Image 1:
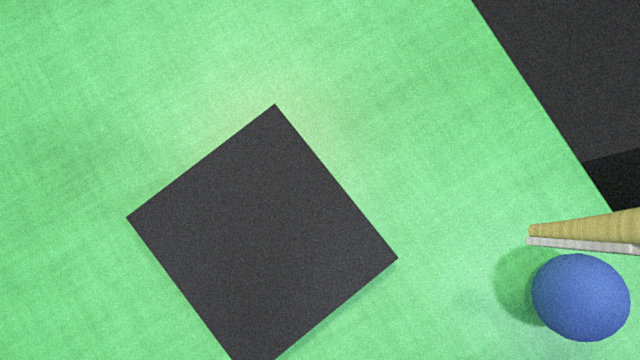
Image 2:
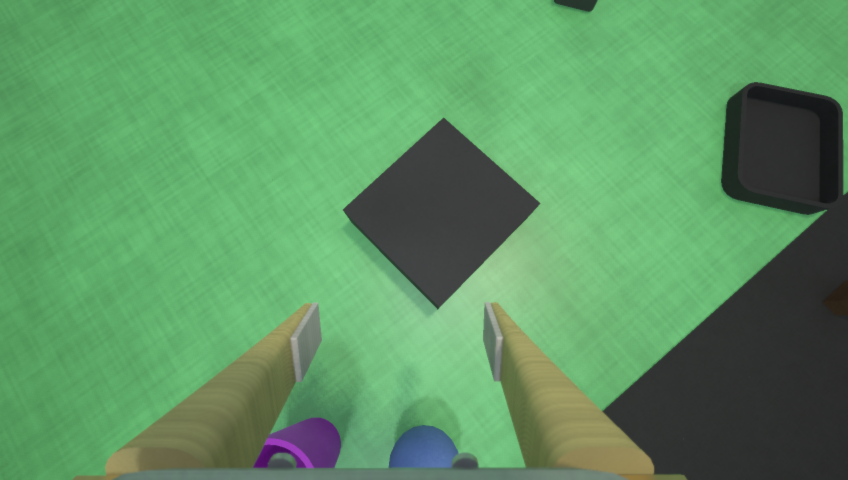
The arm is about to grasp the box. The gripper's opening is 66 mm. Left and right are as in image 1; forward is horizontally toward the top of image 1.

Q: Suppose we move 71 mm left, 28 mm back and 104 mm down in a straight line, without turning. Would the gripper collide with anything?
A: No
